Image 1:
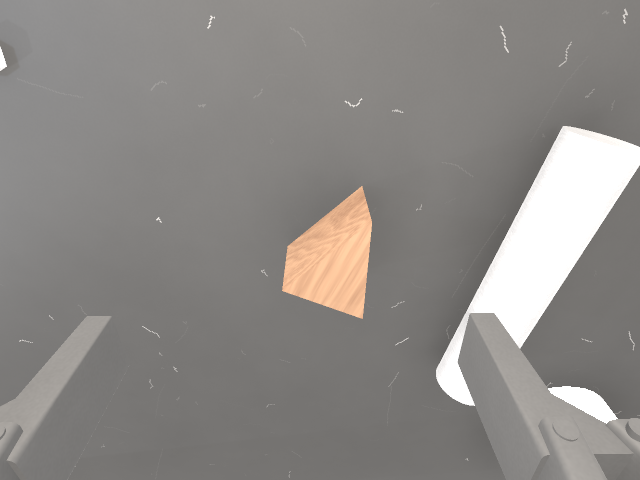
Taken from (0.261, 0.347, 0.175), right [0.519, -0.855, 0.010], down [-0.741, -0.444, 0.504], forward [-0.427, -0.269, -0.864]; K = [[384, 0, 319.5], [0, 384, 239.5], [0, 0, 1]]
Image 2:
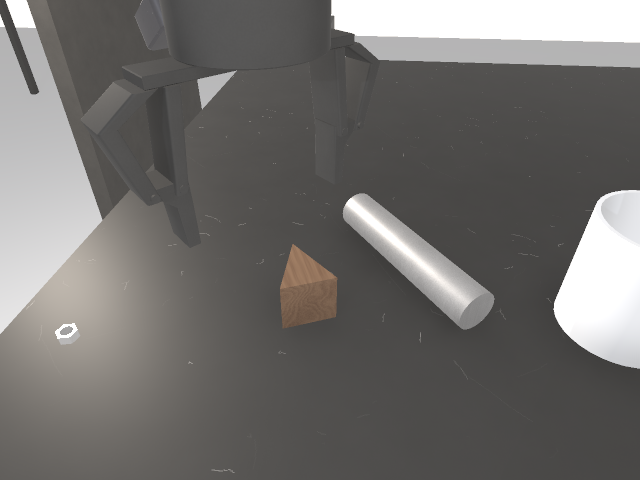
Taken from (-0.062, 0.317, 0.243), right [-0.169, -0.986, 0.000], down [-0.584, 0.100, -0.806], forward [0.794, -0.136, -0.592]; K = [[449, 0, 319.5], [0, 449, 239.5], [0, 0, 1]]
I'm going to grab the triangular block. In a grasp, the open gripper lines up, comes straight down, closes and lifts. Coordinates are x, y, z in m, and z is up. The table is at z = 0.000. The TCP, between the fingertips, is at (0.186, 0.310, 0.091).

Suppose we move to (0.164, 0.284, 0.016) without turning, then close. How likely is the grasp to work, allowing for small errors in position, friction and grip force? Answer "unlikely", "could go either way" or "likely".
could go either way
